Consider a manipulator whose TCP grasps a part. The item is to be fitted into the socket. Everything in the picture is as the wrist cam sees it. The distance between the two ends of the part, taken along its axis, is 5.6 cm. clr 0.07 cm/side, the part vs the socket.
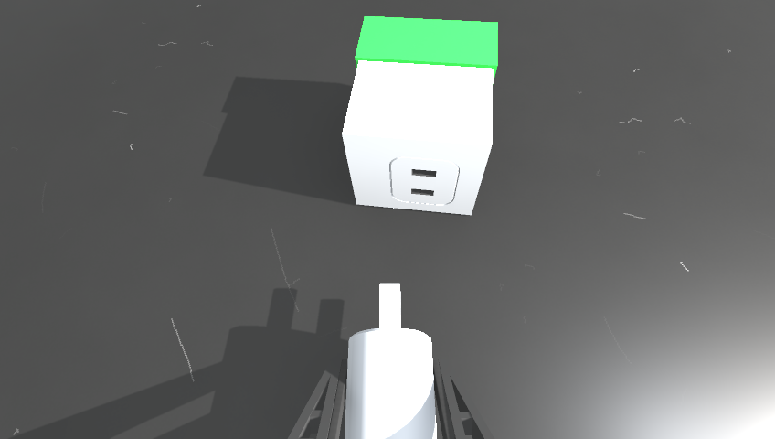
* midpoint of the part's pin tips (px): (389,290)
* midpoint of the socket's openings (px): (423,183)
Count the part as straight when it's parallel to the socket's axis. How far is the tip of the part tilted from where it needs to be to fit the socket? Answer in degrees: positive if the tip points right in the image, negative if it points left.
-8°
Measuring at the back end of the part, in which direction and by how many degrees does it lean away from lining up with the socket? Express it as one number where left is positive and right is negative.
-8°
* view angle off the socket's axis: 57°
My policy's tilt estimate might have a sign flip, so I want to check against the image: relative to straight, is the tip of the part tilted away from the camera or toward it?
The tip is tilted away from the camera.
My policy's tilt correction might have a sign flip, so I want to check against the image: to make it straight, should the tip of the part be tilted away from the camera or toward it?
The tip should be tilted toward the camera.
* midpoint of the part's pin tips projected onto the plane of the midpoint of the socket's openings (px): (404,181)
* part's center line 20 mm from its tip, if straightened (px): (381,356)
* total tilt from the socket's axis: 8°
